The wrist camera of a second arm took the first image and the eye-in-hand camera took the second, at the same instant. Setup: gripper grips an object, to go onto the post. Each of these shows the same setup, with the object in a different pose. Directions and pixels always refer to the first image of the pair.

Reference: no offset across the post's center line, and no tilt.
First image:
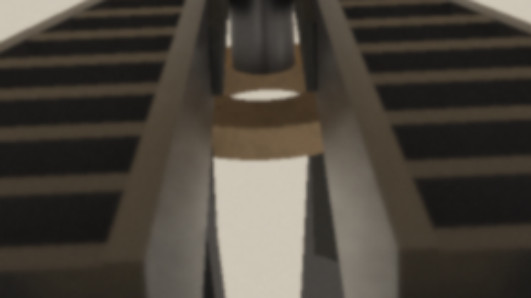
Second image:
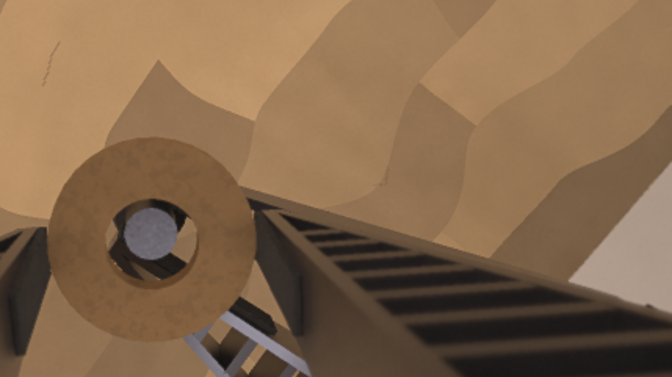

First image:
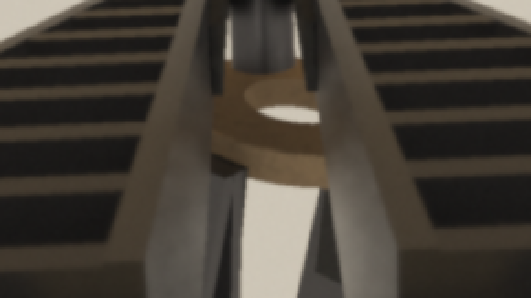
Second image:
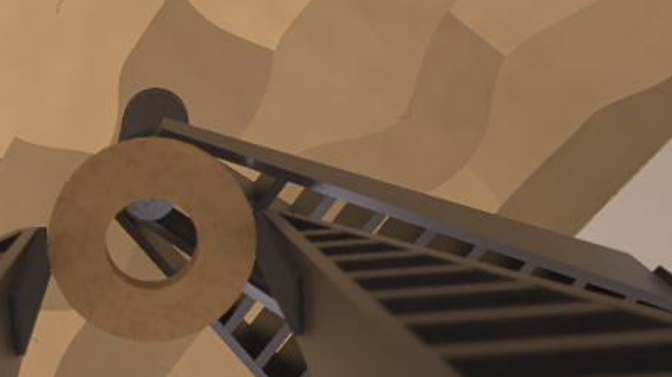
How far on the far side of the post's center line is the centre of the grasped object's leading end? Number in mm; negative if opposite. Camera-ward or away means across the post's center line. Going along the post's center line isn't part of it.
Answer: -4.4
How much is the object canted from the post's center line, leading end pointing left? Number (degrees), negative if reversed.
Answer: -7.6
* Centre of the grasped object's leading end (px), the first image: (299, 99)

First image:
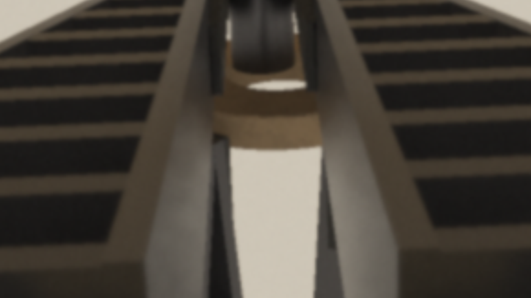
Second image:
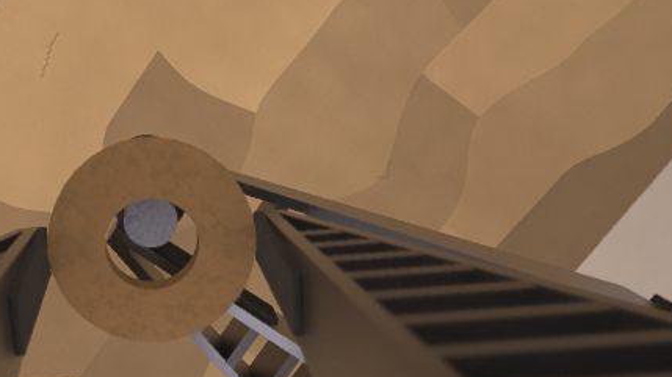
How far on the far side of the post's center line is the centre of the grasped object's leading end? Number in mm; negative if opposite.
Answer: -1.9
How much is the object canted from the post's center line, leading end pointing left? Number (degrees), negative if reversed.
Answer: 0.0
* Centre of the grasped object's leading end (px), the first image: (279, 69)

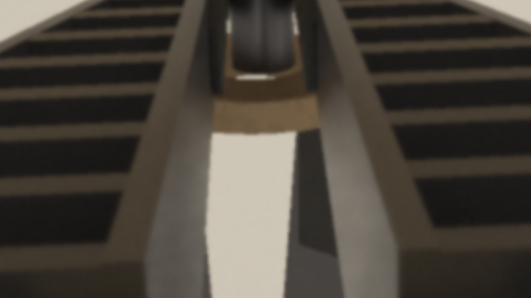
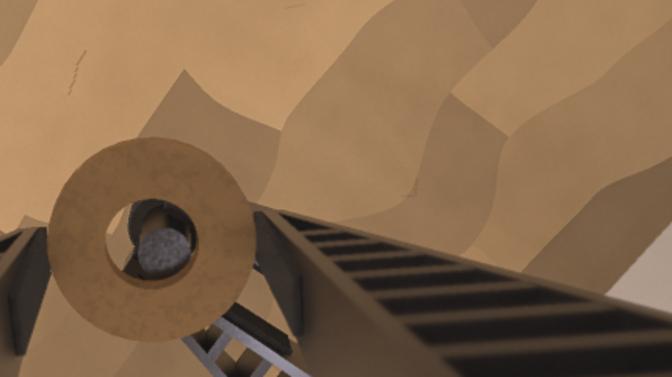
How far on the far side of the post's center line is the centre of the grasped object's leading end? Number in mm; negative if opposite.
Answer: +4.3
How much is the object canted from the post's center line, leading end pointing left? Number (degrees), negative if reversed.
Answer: -1.7
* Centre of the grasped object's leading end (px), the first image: (253, 62)

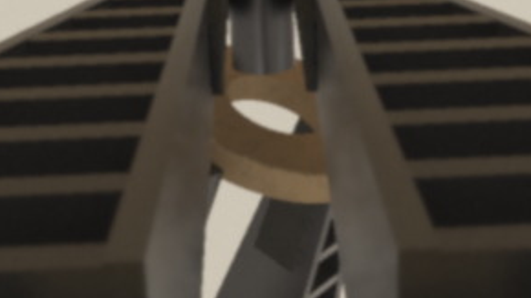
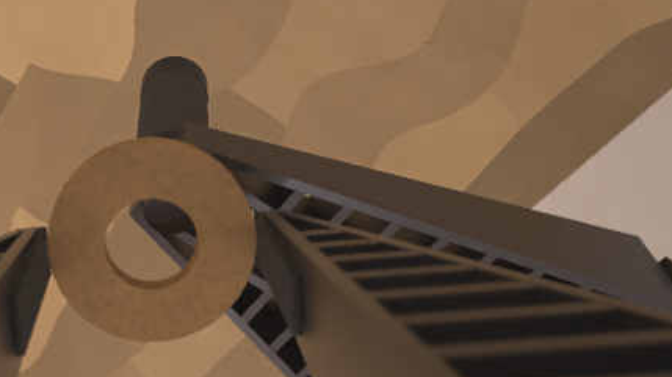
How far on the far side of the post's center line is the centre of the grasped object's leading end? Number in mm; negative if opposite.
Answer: +2.9
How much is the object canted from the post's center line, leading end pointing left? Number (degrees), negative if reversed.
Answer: -18.7
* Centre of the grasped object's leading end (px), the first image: (278, 103)

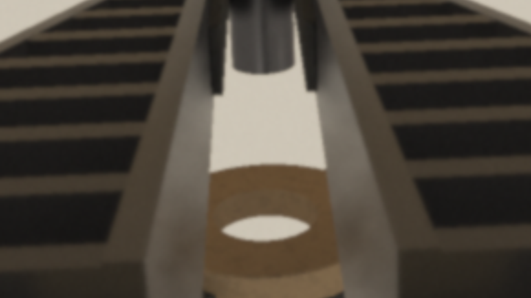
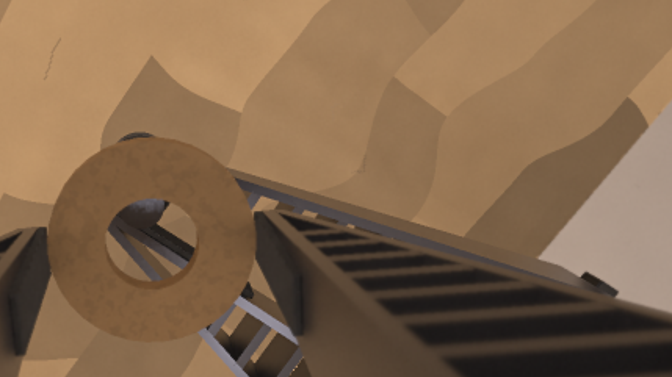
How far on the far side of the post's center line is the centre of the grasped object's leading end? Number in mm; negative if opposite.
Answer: -1.8
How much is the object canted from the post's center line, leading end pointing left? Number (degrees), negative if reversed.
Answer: -0.2
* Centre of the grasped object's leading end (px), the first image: (265, 213)
